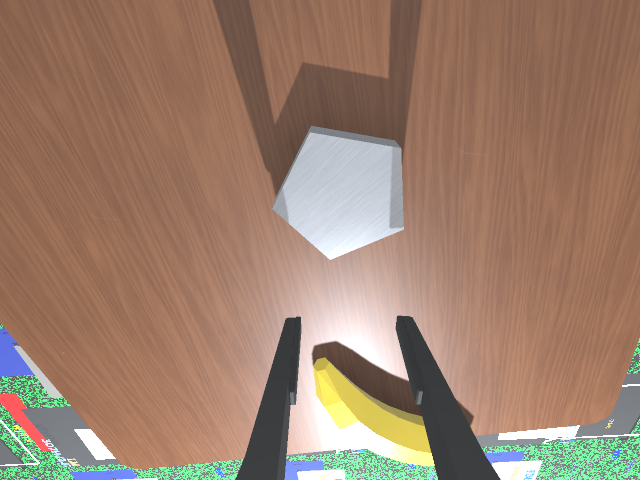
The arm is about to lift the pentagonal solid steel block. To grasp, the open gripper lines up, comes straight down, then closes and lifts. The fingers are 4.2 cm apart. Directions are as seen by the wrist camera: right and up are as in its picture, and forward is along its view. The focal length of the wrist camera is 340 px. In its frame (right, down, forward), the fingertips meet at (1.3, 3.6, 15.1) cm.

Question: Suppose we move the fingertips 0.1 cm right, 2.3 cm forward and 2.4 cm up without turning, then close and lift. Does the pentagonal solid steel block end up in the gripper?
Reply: No.

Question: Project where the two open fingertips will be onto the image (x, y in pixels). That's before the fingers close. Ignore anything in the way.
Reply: (305, 263) and (387, 262)

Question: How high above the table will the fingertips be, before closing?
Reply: 0.4 cm

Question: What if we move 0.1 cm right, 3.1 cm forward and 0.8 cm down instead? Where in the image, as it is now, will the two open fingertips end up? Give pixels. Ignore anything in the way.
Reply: (305, 323) and (384, 322)

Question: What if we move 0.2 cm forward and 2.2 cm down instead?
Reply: (301, 370) and (395, 370)

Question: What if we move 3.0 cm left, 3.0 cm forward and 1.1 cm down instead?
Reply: (248, 329) and (327, 328)

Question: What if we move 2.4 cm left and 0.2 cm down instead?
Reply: (248, 327) and (342, 326)

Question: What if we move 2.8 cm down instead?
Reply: (301, 384) and (395, 383)

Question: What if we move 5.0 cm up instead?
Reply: (301, 210) and (395, 209)

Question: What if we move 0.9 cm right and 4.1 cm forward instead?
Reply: (321, 304) and (395, 304)

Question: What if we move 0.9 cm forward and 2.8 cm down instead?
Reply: (302, 376) and (391, 376)
